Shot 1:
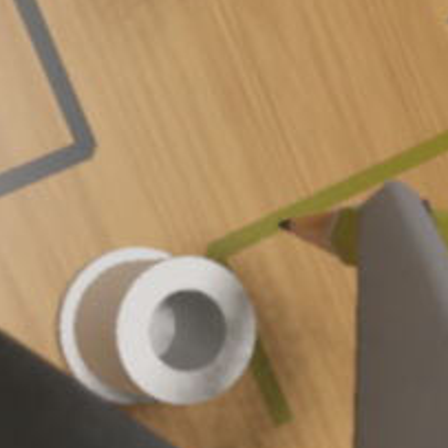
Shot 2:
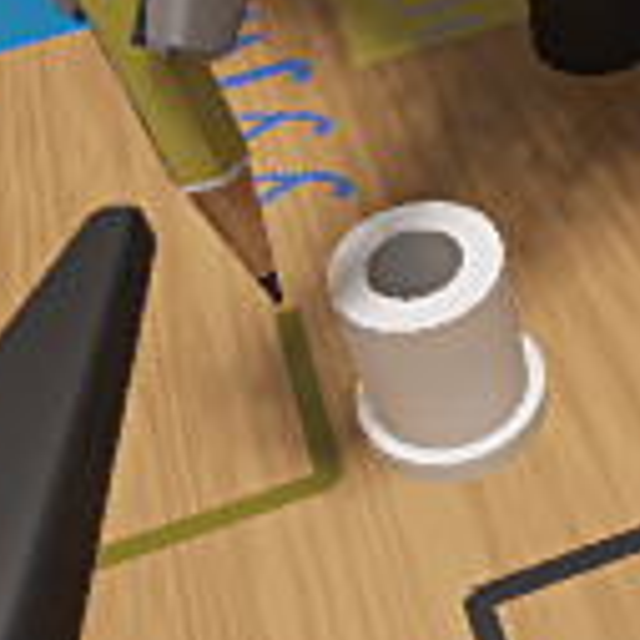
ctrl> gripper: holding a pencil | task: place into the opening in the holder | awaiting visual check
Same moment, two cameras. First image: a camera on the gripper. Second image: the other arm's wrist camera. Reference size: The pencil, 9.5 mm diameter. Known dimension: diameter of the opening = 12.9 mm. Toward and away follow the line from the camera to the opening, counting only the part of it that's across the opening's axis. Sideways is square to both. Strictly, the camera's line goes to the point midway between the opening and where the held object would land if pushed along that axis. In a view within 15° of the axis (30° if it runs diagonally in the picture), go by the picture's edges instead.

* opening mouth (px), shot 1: (187, 330)
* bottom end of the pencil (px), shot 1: (280, 224)
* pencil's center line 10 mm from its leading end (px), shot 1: (316, 229)
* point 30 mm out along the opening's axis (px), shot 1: (265, 337)
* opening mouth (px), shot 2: (414, 263)
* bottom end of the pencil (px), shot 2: (279, 301)
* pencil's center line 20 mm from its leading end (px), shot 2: (209, 162)
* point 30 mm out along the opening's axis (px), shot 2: (360, 79)
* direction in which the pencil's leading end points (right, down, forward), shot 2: [0.21, 0.75, 0.62]
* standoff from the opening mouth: 11 mm
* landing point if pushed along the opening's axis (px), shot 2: (303, 361)
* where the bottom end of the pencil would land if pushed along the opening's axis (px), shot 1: (252, 227)
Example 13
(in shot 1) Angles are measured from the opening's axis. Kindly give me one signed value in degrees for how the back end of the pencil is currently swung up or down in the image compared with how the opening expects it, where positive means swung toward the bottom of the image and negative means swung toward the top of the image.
+6°
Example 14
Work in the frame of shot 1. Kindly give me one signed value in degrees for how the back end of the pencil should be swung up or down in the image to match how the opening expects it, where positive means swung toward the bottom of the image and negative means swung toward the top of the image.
-6°
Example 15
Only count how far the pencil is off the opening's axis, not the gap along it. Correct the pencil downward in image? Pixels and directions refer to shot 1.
Yes
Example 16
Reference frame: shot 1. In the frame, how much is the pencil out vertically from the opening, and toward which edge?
16 mm, toward the top edge
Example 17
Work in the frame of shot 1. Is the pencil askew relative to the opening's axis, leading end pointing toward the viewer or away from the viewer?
toward
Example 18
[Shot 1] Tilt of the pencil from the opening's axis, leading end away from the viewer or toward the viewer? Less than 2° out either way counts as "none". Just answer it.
toward
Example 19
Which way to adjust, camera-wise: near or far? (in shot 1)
Near.
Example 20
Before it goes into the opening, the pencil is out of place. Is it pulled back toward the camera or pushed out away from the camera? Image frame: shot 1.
Pushed out
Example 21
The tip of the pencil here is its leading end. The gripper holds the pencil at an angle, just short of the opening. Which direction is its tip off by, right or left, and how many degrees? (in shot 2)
Right, 4 degrees
